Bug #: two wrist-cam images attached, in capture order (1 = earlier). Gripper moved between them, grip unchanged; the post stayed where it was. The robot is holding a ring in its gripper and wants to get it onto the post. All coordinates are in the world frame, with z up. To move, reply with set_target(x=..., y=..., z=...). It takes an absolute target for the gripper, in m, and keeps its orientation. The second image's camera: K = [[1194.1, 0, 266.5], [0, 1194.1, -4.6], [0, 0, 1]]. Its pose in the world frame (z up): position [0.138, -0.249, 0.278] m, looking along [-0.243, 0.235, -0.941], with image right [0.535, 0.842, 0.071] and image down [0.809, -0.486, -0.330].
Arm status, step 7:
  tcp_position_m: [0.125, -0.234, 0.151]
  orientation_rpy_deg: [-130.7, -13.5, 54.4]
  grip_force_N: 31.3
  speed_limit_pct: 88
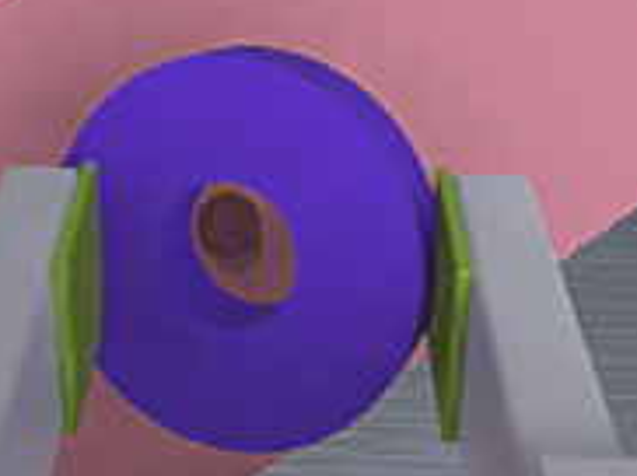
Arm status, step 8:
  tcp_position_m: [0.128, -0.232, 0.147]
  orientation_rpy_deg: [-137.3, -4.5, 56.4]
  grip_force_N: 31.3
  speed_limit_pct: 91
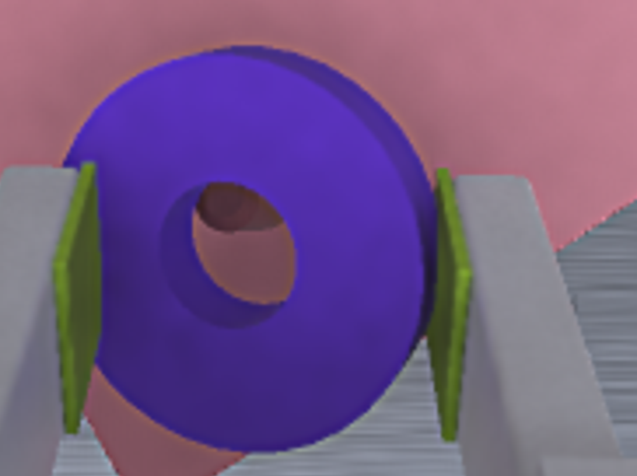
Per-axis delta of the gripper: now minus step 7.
[0.003, 0.002, -0.004]
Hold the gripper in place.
set_target(x=0.128, y=-0.232, z=0.147)
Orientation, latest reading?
[-137.3, -4.5, 56.4]
